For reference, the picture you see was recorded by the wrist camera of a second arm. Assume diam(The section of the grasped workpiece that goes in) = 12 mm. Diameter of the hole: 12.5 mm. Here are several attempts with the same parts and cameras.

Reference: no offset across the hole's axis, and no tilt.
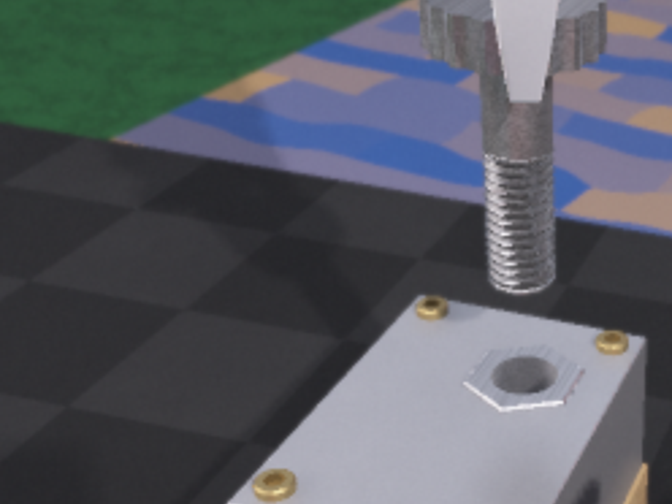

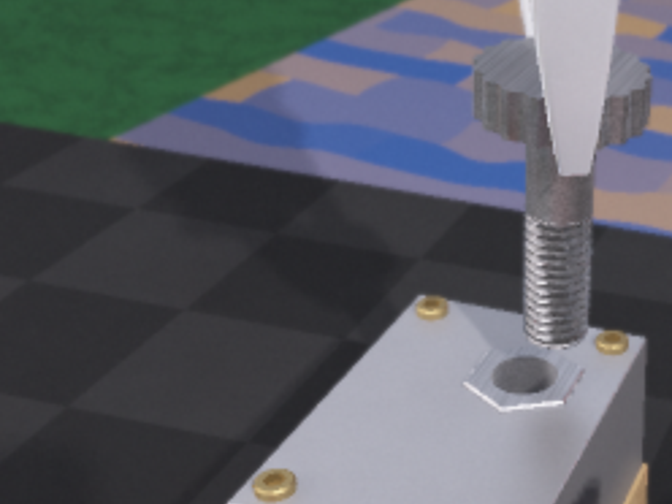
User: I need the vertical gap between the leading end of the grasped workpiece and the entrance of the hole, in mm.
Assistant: 9.3 mm
